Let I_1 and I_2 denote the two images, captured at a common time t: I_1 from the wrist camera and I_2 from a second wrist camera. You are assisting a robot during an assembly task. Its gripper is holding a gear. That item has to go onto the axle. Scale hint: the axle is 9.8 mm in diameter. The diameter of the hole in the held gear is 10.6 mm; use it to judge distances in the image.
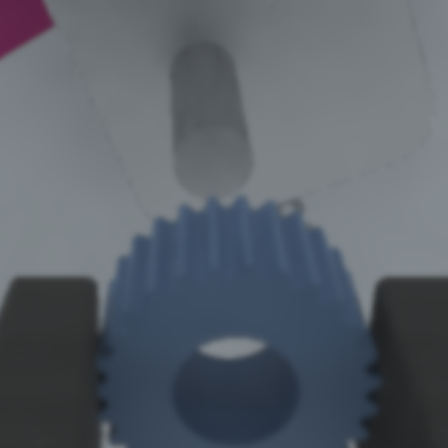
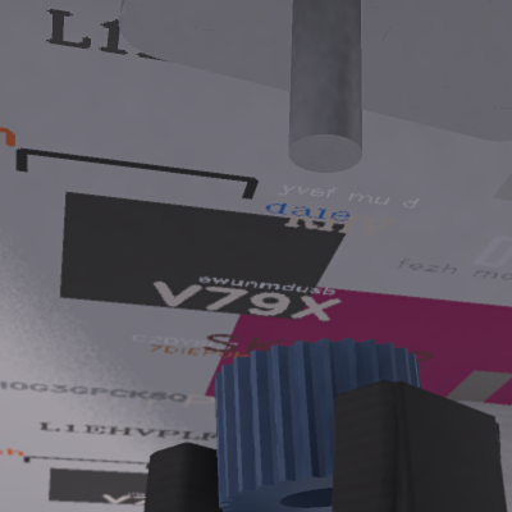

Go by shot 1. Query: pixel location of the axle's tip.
x=213, y=164
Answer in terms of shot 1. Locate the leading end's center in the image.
x=229, y=310
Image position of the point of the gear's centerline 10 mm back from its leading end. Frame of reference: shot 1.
x=233, y=365
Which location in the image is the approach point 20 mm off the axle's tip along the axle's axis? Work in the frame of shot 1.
x=222, y=247
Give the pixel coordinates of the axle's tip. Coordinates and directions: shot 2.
x=325, y=154
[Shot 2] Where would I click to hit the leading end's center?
x=317, y=372
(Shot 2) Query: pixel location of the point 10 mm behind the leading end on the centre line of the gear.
x=323, y=457
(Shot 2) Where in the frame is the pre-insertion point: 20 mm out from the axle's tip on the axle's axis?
x=324, y=293
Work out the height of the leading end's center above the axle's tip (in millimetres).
30.4 mm
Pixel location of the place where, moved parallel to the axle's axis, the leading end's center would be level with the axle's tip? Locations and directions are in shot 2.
x=320, y=151
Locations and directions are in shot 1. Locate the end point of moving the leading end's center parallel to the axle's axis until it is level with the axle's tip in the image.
x=213, y=171
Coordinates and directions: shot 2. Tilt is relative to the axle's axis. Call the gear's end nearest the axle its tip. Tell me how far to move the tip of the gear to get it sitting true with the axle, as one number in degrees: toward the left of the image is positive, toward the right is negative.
-5°
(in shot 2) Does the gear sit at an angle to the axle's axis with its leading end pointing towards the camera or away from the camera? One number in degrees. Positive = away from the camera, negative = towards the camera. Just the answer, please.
-2
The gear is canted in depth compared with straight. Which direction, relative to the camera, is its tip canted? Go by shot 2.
Toward the camera
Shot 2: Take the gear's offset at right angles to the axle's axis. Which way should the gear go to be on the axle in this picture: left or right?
right
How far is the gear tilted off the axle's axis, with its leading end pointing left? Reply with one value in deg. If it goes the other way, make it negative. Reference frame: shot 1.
-1
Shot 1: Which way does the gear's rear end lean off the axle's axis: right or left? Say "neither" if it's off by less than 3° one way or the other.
neither
